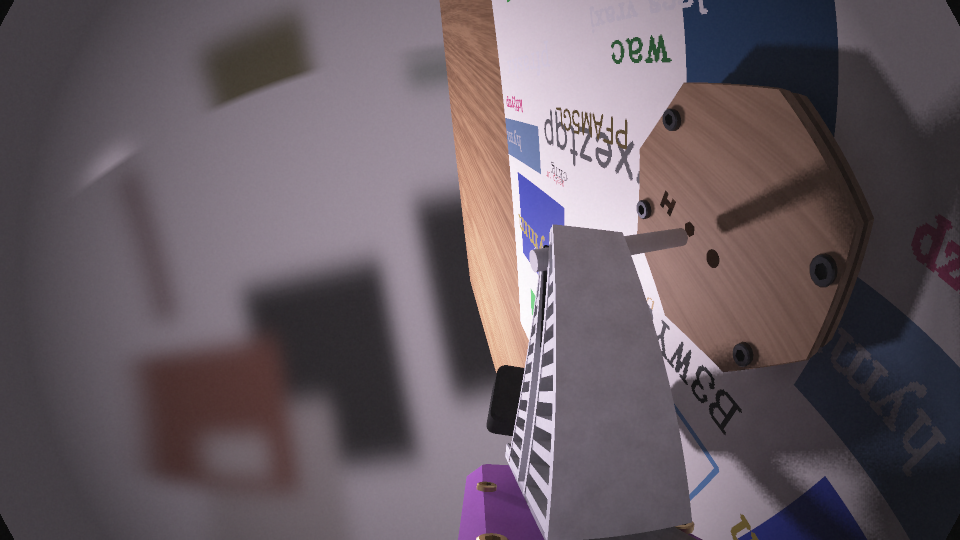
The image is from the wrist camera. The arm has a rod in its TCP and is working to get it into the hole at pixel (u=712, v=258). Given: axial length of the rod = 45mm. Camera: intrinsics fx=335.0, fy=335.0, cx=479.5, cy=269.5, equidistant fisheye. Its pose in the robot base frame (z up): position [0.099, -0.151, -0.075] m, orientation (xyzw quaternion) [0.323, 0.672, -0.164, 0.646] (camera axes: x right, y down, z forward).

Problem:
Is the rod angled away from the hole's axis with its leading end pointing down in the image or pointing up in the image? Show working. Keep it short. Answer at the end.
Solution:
Leading end at (681, 236)
30 mm back along its center line: (593, 251)
If it were straight, that would be at (589, 256)
The difference has a component of 3.9 px up in the image
At about 4.23 px/mm, that's 3.9 / 4.23 = 0.9 mm
Its rear end leans asin(0.9 / 30) = 2° that way, so its leading end points down in the image
Final answer: down
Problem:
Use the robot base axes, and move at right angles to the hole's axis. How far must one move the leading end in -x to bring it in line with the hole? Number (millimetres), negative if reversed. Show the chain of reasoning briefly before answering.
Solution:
Move down in the image ≈ 7.9 mm, along [0.58, 0.82, 0.00]
Move away from the camera ≈ -3.2 mm, along [0.82, -0.58, 0.00]
x: 7.9 × 0.58 + -3.2 × 0.82 = 2.0 mm
Final answer: -2.0
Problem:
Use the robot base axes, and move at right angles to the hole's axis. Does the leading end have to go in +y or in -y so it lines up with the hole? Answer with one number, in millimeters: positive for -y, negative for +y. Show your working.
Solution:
Move down in the image ≈ 7.9 mm, along [0.58, 0.82, 0.00]
Move away from the camera ≈ -3.2 mm, along [0.82, -0.58, 0.00]
y: 7.9 × 0.82 + -3.2 × -0.58 = 8.3 mm
Final answer: -8.3
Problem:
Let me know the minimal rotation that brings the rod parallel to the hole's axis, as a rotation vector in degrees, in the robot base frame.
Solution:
[1, 5, 0]
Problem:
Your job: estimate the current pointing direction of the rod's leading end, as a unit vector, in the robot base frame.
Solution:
[0.08, -0.02, -1.00]
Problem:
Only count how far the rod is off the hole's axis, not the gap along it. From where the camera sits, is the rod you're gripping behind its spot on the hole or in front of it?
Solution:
Behind
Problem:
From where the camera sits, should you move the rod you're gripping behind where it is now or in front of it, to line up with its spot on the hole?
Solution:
In front
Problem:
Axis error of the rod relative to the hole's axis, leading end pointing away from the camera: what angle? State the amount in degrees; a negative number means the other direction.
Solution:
4
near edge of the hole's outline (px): (719, 257)
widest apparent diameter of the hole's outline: 19 px
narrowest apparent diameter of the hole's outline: 13 px
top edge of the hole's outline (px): (710, 249)
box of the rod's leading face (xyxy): [675, 228, 687, 245]
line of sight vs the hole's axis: 44 degrees
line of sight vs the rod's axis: 44 degrees
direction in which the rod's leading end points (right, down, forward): [0.97, -0.16, 0.19]
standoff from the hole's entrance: 7.4 mm
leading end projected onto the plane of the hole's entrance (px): (699, 233)
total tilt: 5 degrees
